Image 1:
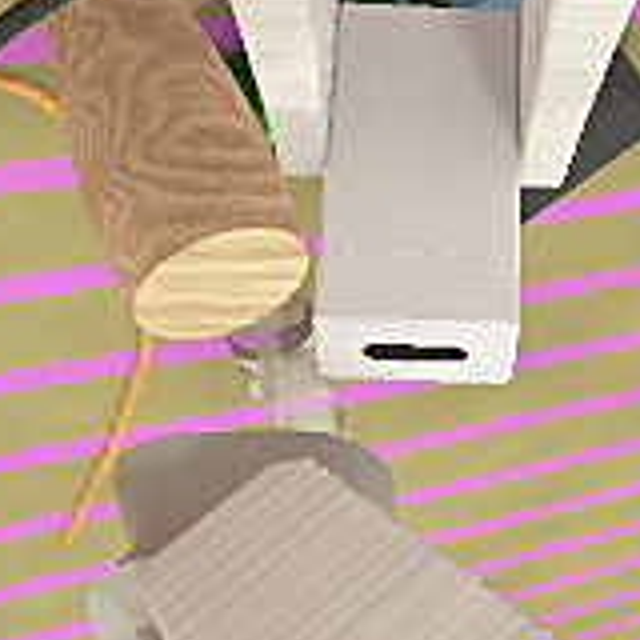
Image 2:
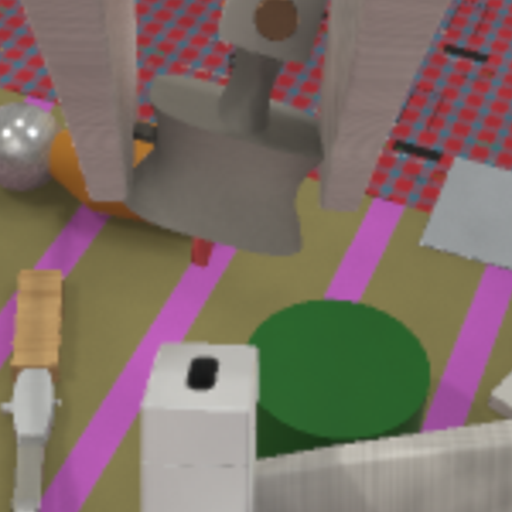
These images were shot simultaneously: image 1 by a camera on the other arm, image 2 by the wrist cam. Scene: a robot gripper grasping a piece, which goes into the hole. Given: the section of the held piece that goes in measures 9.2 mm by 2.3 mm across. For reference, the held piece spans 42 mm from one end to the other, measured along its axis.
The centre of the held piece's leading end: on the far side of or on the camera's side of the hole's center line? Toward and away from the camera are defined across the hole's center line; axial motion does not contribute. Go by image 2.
far side
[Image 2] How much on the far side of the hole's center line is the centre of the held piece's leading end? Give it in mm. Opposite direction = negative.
14
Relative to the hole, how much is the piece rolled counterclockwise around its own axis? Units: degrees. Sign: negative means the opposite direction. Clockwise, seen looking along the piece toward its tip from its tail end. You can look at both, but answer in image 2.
3.7
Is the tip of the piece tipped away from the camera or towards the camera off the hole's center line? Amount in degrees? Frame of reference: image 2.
away, 1.5°
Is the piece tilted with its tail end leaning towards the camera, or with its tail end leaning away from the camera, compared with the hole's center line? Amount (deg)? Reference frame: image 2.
towards, 1.5°
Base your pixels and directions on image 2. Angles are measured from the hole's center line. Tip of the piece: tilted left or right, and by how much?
Left by 15.0°
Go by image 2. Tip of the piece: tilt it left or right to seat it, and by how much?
Right by 15.0°
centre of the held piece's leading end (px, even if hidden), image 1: (265, 455)
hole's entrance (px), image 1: (414, 353)
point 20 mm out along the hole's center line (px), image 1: (406, 547)
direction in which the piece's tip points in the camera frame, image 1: [-0.02, -0.70, 0.72]
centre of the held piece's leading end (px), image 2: (199, 254)
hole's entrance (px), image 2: (202, 373)
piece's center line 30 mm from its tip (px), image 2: (265, 34)
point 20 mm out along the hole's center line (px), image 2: (205, 217)
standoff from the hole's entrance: 11 mm
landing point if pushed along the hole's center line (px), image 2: (198, 330)
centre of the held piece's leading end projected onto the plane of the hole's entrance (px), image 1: (274, 356)
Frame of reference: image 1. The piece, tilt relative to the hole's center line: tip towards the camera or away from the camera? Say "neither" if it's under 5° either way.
away
